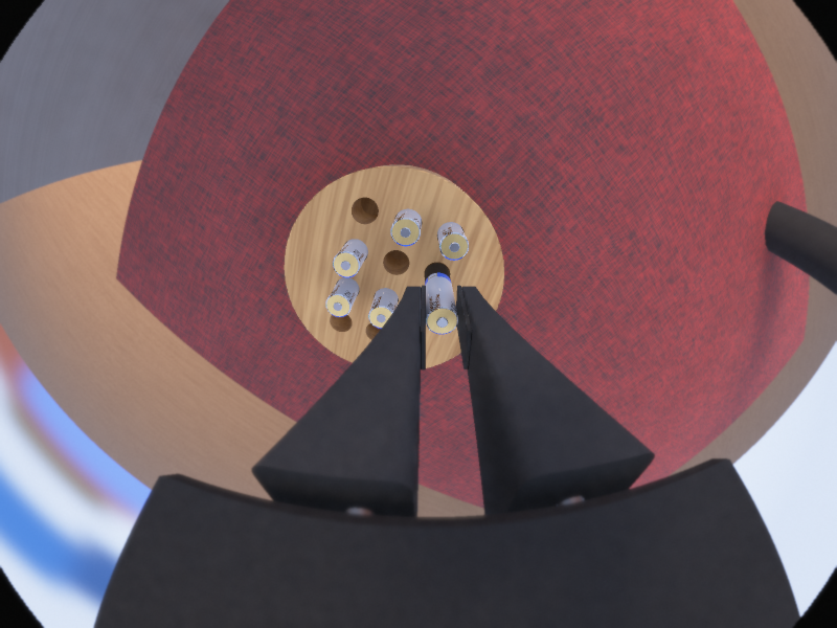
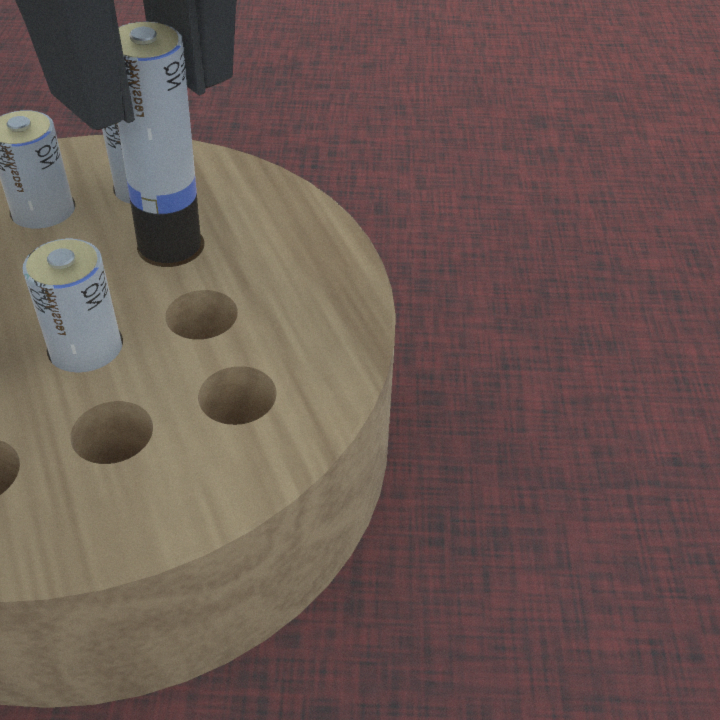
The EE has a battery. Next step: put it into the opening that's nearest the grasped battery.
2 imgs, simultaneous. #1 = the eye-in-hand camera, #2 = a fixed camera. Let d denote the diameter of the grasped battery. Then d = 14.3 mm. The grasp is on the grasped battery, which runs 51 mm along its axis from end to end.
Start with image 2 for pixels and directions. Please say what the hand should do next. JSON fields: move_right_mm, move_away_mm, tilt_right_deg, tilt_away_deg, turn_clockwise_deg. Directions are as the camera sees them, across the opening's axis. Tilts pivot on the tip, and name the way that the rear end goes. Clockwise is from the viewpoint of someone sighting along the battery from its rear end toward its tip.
{"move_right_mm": 0.3, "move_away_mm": -0.3, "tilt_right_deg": -2, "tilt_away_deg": 2, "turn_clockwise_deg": 0}
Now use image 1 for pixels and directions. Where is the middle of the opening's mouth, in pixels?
(437, 274)
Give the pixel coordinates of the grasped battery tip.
(436, 274)
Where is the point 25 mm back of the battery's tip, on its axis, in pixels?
(439, 294)
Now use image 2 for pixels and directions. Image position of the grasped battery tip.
(169, 243)
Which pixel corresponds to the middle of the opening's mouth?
(171, 245)
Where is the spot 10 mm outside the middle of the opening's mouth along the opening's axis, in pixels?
(165, 209)
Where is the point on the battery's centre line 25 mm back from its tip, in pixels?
(157, 150)
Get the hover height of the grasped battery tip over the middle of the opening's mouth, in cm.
0.04
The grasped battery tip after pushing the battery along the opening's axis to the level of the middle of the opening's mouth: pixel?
(169, 244)
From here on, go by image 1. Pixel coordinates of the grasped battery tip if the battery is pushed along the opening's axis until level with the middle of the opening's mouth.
(436, 273)
